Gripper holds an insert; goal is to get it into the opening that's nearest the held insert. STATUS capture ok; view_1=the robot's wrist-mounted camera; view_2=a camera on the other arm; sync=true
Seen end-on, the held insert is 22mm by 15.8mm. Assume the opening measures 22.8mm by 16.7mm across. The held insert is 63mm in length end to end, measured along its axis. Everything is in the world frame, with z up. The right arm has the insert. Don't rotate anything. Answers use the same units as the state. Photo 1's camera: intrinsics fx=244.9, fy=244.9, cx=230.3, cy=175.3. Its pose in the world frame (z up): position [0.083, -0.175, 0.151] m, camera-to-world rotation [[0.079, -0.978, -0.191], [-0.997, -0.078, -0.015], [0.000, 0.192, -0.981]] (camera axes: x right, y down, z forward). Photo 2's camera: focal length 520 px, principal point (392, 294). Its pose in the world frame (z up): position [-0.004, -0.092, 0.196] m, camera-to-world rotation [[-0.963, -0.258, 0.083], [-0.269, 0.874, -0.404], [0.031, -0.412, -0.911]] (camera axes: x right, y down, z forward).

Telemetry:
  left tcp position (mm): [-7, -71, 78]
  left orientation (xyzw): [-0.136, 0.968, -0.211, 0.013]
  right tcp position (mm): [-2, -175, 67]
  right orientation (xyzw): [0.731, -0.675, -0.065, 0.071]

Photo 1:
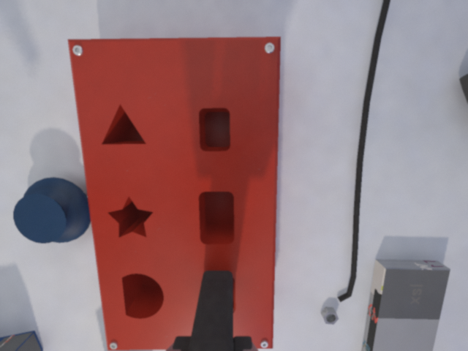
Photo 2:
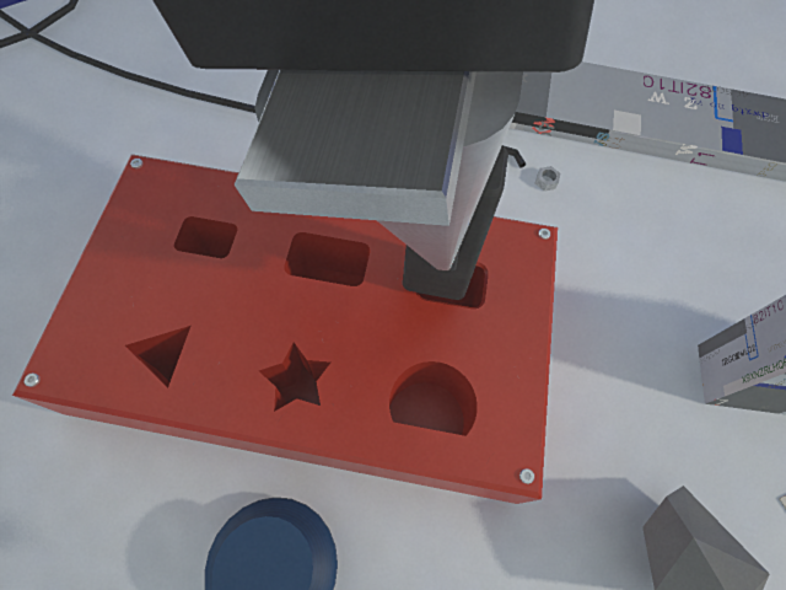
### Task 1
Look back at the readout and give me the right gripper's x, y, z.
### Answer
[-2, -175, 67]
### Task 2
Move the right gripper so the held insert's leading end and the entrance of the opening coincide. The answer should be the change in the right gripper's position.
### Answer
[-6, -1, -1]
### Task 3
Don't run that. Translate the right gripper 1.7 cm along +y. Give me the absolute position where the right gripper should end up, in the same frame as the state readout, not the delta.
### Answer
[-2, -158, 67]
